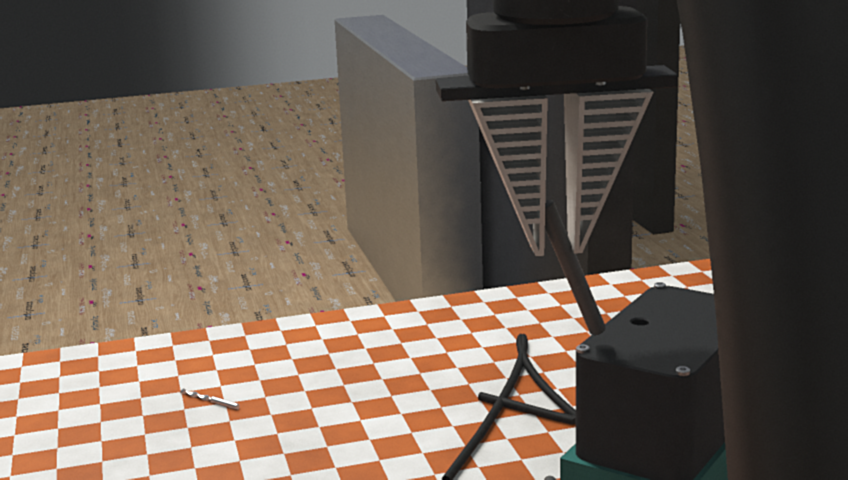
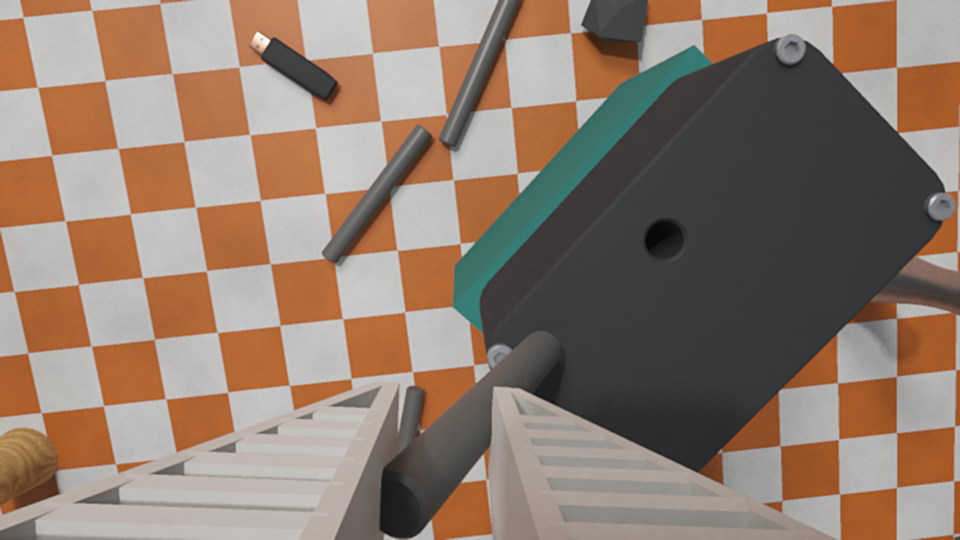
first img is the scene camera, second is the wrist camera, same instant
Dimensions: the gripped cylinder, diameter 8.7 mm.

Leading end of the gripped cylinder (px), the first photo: (598, 331)
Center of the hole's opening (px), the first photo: (640, 321)
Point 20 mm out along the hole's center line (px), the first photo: (640, 285)
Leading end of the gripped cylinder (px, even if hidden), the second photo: (542, 348)
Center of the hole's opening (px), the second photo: (665, 240)
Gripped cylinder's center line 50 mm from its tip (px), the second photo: (462, 433)
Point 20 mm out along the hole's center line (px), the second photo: (697, 251)
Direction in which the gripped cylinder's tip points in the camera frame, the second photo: [0.33, -0.14, 0.93]
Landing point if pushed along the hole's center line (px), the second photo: (538, 339)
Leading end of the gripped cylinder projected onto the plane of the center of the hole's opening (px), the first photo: (598, 345)
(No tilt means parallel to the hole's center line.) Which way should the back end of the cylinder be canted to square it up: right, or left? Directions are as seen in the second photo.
It should be canted right.
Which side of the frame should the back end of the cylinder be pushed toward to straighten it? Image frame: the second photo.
Right
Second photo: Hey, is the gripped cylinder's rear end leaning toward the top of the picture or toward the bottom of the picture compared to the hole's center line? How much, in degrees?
0 degrees
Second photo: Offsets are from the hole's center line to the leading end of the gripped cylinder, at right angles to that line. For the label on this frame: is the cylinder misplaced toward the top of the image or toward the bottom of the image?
Bottom
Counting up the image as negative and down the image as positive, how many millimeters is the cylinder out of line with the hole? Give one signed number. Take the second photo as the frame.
+23 mm
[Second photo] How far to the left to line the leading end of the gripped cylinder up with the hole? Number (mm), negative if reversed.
-29
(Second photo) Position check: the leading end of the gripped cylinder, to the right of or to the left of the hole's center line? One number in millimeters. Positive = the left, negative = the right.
29
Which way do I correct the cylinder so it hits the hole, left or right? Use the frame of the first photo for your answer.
right
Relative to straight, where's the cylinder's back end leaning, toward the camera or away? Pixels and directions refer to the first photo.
It's leaning toward the camera.
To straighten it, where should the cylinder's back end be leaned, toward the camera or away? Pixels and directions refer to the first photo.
It should be leaned away from the camera.
